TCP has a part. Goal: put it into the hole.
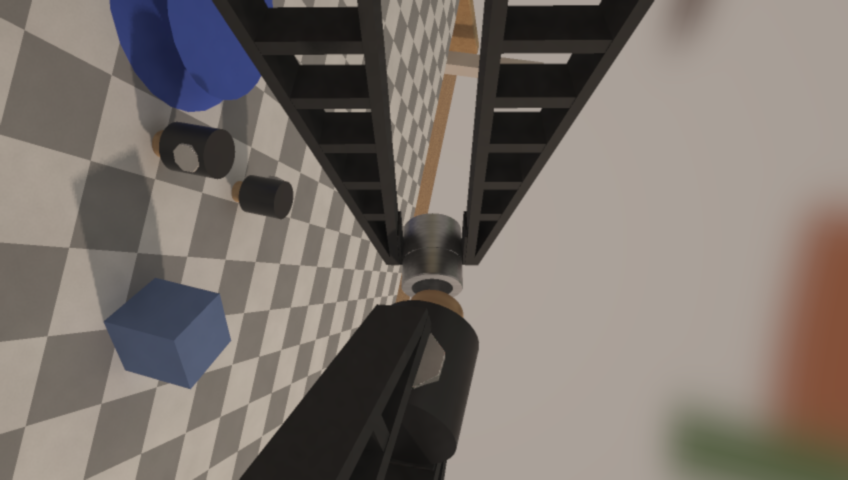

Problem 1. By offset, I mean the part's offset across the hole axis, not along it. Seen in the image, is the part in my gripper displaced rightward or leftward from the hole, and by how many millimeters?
Rightward, 1.3 mm

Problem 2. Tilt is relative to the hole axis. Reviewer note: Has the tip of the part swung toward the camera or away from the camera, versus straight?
The tip has swung 16.7° away from the camera.

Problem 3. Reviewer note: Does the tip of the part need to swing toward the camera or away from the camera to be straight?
The tip needs to swing 16.7° toward the camera.

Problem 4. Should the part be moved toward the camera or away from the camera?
away from the camera

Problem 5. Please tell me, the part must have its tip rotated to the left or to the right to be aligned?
To the left.

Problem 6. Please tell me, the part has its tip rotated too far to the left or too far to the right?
Too far to the right.

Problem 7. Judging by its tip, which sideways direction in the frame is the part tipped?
Right
